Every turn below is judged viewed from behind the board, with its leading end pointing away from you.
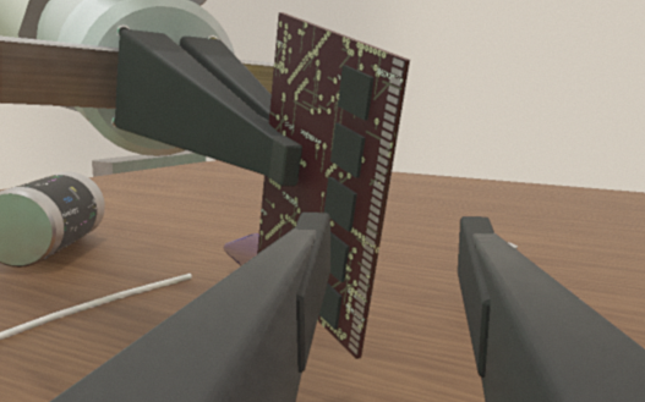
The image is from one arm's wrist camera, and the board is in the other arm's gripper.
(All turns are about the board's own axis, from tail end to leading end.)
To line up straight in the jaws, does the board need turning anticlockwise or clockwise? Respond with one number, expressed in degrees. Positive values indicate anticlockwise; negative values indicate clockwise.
3

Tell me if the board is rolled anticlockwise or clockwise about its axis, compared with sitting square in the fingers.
Clockwise
